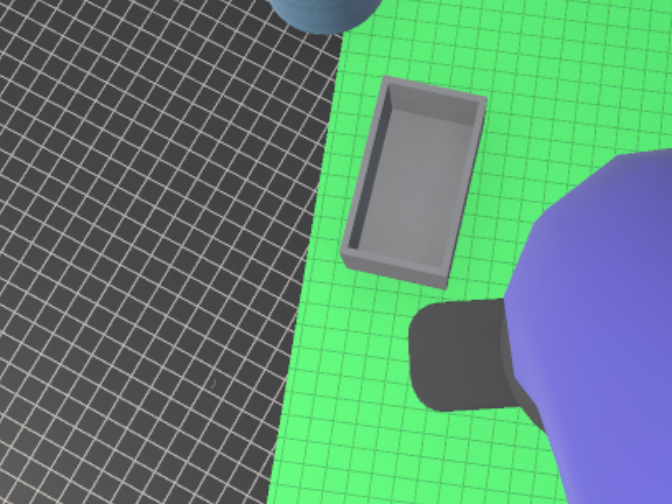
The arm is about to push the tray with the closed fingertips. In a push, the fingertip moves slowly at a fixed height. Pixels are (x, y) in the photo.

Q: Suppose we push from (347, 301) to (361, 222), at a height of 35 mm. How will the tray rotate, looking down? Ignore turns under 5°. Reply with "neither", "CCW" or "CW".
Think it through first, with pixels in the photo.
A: In the photo, it goes mostly up.
The center of mass is at (415, 186). Projected to the push's height, it's at (415, 180).
The push's line passes left of the center of mass.
Pushing up, left of the center of mass, turns it clockwise.
Answer: CW
